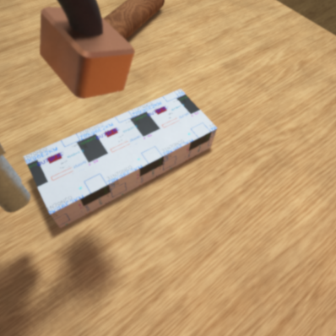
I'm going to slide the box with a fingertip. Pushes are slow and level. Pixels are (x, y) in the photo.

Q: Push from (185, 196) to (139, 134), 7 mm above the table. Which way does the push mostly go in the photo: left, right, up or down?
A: up

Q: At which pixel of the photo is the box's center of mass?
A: (126, 151)

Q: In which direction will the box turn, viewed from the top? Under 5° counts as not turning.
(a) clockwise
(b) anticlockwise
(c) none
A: b
